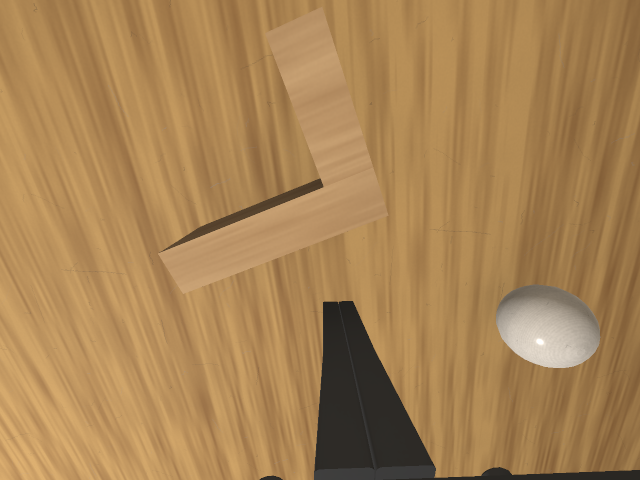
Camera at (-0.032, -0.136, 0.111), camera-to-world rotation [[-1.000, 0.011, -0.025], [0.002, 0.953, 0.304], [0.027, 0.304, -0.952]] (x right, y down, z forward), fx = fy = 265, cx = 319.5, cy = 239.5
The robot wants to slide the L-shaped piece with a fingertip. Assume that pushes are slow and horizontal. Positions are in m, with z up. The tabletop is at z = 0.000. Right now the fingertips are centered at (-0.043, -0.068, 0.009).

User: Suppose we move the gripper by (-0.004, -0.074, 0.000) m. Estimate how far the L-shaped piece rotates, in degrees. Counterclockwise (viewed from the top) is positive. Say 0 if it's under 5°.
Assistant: 36

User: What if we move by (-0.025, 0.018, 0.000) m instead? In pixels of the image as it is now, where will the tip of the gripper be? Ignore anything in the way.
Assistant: (391, 348)

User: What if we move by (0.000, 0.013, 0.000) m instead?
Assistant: (337, 342)
